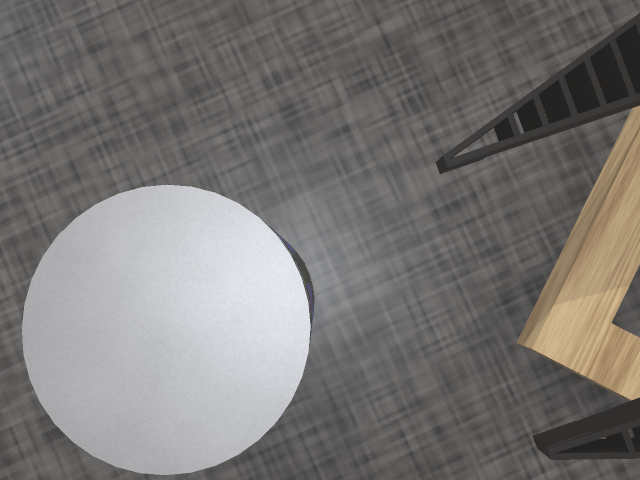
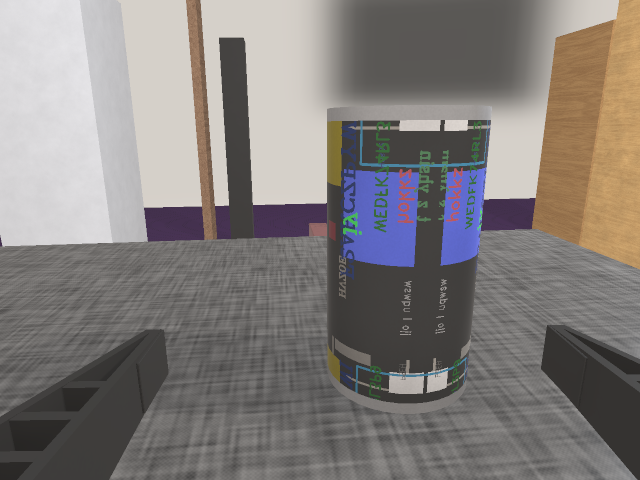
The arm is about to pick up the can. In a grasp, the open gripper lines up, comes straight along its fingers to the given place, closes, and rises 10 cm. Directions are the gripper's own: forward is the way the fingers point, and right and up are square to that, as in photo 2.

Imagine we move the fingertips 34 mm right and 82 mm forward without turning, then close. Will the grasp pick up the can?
Yes.

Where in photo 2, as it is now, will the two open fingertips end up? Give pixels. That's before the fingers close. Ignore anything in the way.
[307, 255] and [523, 253]

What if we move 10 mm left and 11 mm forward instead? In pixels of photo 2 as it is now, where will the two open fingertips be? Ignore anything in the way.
[144, 331] and [487, 327]

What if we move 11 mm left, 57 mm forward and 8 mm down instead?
[188, 295] and [434, 292]

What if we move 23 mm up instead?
[156, 262] and [556, 258]
